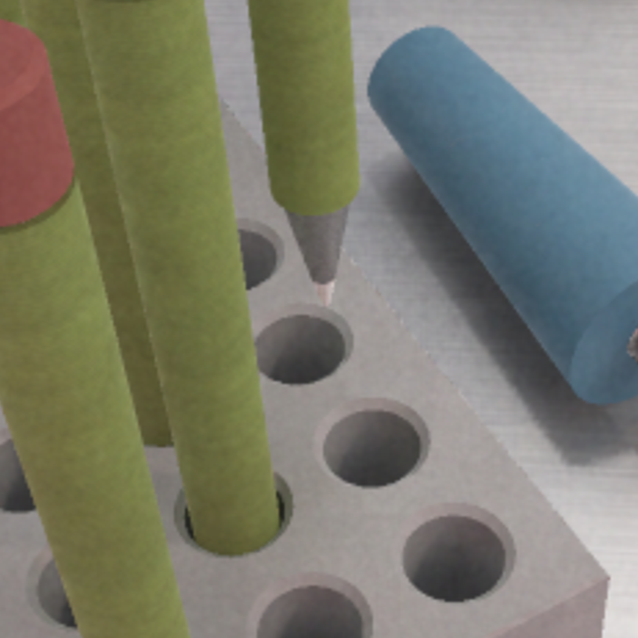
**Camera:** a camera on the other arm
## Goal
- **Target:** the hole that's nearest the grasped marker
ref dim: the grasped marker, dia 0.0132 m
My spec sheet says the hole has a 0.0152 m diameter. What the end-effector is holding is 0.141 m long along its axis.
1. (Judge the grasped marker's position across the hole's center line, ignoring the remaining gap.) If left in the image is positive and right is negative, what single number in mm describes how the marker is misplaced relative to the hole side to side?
-5.0 mm
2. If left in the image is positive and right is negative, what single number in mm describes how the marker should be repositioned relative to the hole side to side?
+5.0 mm
